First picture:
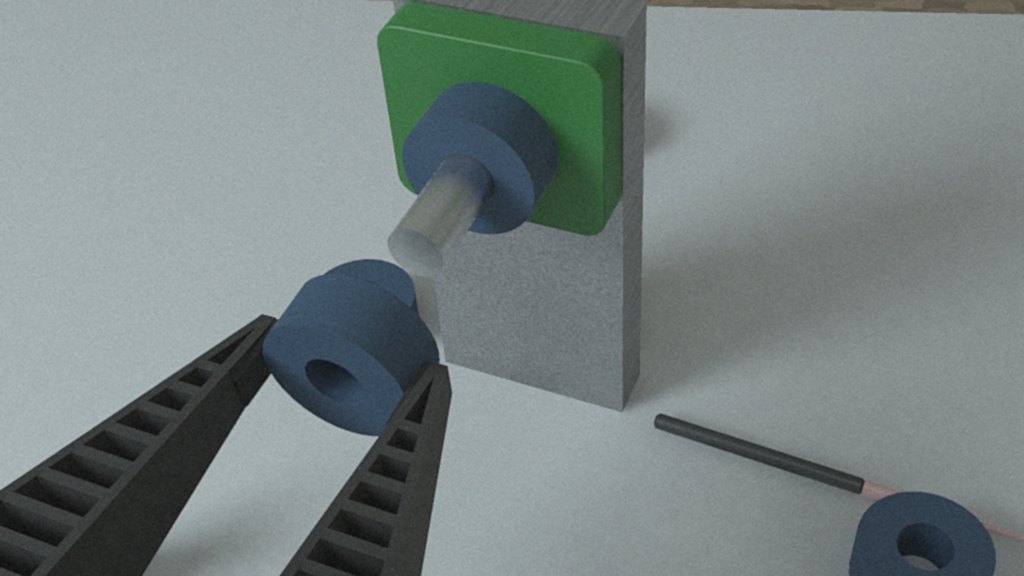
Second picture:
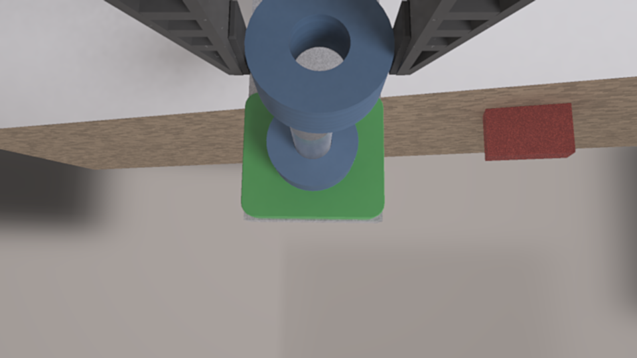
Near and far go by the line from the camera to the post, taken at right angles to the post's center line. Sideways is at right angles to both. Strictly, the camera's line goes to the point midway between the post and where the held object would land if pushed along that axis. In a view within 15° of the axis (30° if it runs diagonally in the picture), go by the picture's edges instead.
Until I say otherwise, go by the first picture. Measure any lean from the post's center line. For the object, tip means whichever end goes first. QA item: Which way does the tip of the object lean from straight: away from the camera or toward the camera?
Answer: The tip leans 2° toward the camera.
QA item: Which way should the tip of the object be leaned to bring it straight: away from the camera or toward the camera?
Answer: The tip should be leaned 2° away from the camera.
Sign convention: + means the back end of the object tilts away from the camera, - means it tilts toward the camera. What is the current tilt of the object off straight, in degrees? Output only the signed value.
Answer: +2
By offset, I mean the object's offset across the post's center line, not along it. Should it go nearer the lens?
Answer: Yes
